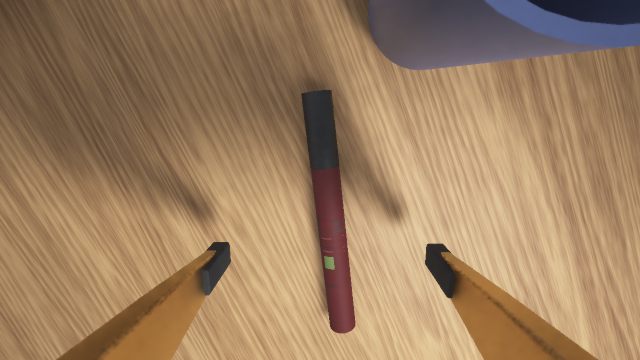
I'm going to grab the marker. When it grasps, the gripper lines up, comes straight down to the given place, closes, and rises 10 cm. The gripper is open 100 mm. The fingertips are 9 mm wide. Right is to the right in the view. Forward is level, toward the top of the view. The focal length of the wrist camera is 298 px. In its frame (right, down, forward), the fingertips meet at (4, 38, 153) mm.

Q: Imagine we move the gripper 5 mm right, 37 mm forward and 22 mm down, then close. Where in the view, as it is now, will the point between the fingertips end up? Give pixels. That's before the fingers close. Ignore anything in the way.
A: (335, 174)

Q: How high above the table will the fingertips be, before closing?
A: 7 mm

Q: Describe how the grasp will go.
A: It's held firmly, and lifts cleanly.

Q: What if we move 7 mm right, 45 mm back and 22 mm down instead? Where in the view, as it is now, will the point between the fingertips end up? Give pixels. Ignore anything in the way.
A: (338, 304)

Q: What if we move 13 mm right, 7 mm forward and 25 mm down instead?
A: (349, 222)
